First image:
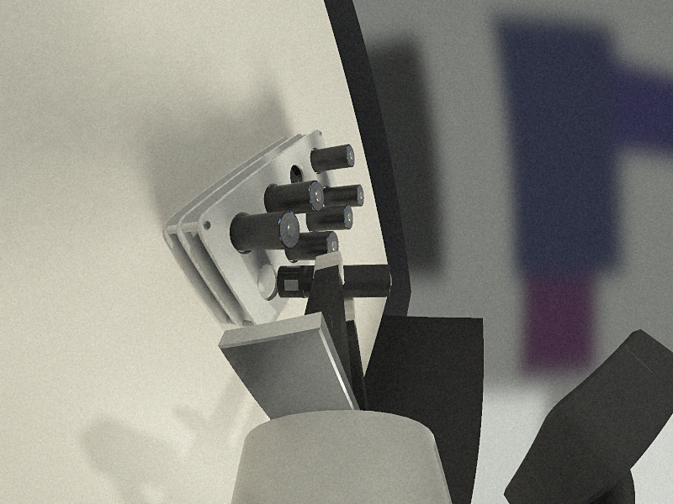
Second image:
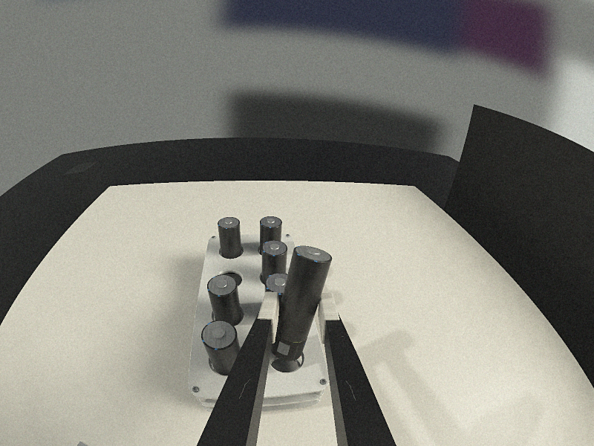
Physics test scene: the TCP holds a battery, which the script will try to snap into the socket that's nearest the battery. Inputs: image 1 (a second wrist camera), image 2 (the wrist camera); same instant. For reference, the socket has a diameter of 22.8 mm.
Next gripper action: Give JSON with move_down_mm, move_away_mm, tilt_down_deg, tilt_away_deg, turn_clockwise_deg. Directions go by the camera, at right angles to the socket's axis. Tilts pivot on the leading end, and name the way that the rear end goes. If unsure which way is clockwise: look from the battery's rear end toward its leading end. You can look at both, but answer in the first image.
{"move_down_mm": 0.5, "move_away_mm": -0.6, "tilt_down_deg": 3, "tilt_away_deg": -19, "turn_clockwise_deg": 0}
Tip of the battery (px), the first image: (280, 281)
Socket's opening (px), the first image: (269, 281)
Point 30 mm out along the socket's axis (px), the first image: (307, 283)
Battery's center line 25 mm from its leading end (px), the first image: (318, 281)
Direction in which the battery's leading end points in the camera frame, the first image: [-1.00, 0.02, 0.06]
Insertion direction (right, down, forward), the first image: [-0.92, 0.01, 0.39]
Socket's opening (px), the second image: (285, 357)
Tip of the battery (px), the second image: (286, 349)
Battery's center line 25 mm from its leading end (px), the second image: (294, 320)
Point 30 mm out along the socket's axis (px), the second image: (287, 334)
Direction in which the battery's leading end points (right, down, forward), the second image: [-0.23, 0.94, 0.24]
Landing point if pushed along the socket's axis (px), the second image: (285, 356)
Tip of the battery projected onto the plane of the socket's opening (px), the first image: (269, 281)
